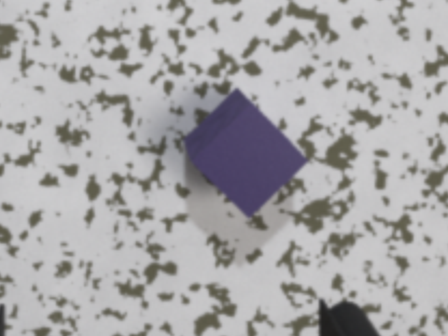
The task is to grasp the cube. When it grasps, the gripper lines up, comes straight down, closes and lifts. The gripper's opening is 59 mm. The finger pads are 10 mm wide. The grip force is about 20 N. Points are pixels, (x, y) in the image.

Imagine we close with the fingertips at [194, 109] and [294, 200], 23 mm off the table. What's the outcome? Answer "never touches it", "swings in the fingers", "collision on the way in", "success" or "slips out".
success
